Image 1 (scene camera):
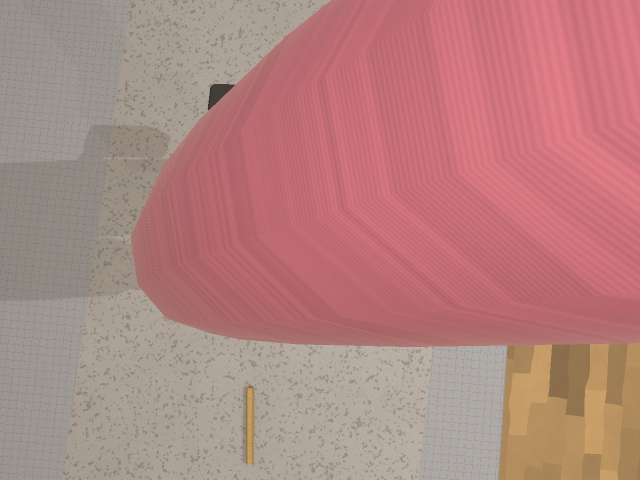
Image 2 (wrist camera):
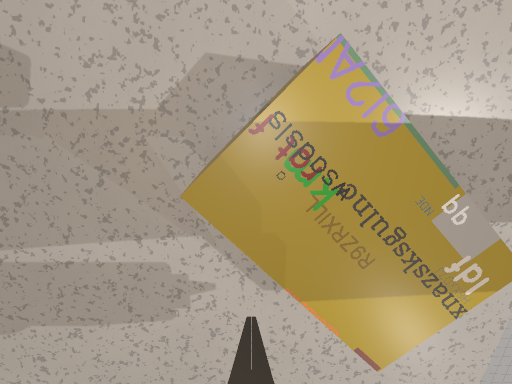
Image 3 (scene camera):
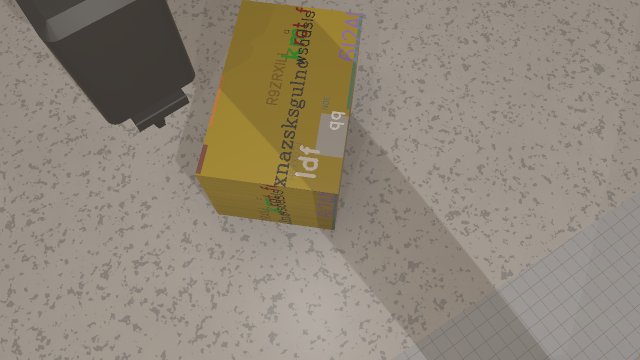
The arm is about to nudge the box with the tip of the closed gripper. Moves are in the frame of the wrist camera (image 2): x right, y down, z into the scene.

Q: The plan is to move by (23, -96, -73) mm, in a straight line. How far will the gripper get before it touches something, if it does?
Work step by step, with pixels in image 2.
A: Path of the gripper's tip: (251, 319) to (330, 98)
Height above the table: 31 mm to 74 mm
After 43 mm, a finger hits the box at (281, 285).
Answer: About 43 mm
